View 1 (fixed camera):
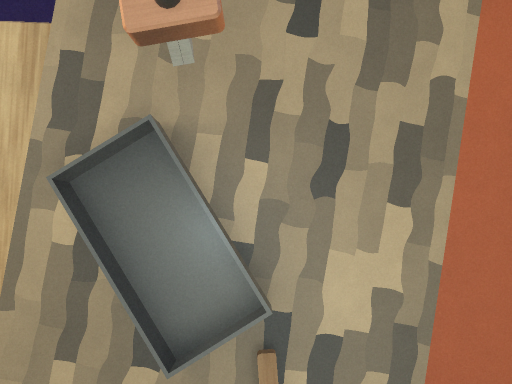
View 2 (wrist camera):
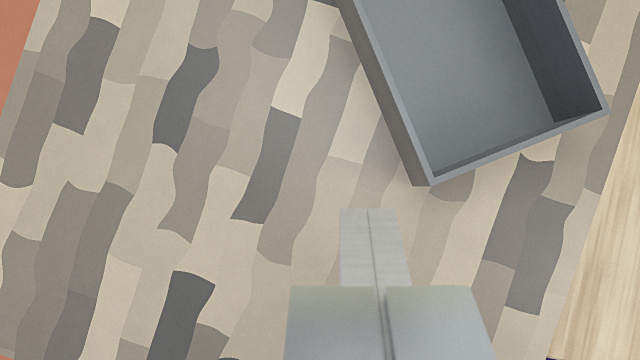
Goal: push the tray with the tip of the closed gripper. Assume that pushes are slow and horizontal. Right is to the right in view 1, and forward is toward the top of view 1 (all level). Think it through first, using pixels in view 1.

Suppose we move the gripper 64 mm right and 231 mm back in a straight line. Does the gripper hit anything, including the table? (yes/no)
Path of the gripper's tip: [183, 55] to [270, 370]
Height above the table: 160 mm to 160 mm
Nothing is in the way.
Answer: no
